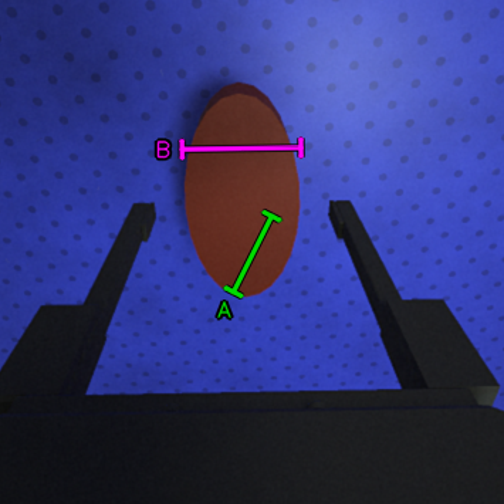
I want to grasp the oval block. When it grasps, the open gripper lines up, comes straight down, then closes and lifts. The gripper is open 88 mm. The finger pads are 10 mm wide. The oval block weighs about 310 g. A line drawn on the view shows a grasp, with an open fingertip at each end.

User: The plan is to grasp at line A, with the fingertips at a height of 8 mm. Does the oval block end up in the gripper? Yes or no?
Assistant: No
